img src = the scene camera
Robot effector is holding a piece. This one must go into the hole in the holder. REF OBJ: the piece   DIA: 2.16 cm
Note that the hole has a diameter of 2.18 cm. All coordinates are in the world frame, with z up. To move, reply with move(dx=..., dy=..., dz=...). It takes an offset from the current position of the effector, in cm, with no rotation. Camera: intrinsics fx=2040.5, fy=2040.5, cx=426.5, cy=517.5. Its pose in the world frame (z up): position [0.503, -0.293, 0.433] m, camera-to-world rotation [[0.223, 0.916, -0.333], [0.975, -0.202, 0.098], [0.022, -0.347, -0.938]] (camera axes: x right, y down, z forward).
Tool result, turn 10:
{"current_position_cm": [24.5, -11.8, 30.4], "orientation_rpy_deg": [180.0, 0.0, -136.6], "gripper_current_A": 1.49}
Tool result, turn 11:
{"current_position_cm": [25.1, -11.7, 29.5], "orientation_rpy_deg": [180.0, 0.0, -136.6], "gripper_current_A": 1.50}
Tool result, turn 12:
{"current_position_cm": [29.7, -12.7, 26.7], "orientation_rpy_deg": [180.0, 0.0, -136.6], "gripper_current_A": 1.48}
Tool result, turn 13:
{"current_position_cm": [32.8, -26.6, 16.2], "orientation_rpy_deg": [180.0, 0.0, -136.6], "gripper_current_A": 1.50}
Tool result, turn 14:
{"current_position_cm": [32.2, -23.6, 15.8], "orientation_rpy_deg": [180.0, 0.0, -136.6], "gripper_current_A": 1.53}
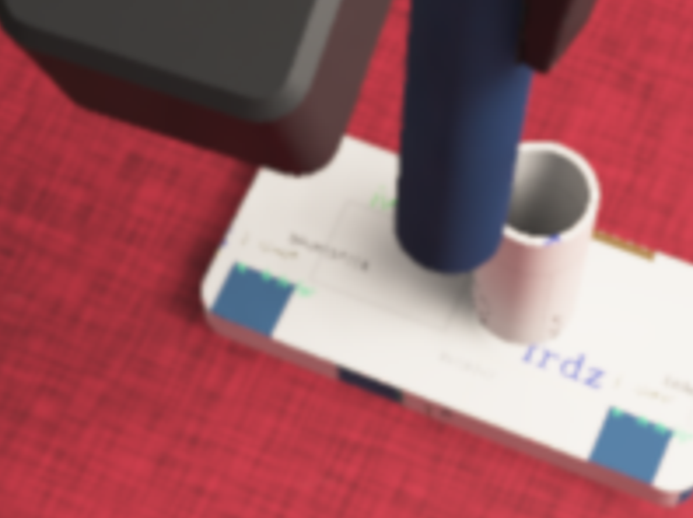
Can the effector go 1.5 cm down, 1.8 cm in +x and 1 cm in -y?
move(dx=1.8, dy=-1.0, dz=-1.5)

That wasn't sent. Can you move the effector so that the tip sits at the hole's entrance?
move(dx=-2.1, dy=2.6, dz=-3.2)
